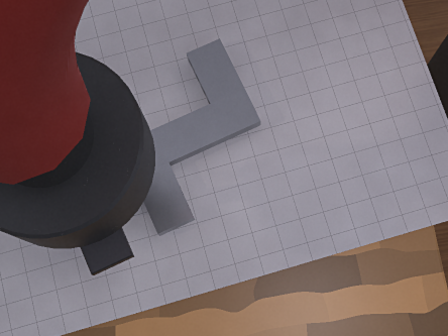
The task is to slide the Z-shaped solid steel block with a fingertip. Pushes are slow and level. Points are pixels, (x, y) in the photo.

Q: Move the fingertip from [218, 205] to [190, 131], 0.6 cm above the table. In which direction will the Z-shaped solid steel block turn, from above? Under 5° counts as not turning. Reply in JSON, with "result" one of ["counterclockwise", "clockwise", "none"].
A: {"result": "none"}
